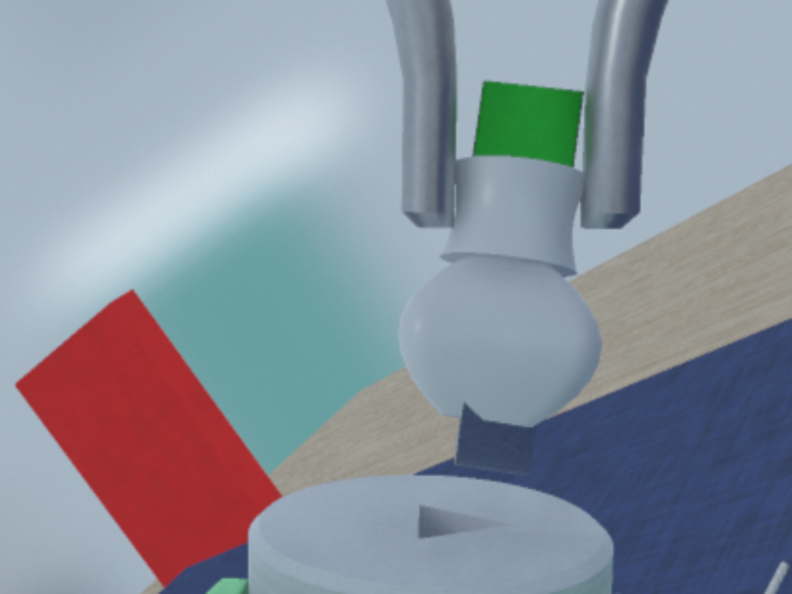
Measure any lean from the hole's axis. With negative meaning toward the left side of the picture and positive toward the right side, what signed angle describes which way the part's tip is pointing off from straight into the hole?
-7°

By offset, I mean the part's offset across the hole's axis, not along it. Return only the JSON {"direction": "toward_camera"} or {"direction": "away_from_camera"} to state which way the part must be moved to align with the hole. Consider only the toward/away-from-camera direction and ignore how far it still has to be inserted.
{"direction": "toward_camera"}

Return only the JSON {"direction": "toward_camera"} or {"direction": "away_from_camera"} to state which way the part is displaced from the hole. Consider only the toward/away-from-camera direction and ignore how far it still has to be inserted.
{"direction": "away_from_camera"}

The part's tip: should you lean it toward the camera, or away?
away

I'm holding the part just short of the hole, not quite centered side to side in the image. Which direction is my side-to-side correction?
Leftward.

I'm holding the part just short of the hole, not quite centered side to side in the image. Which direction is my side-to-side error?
Rightward.
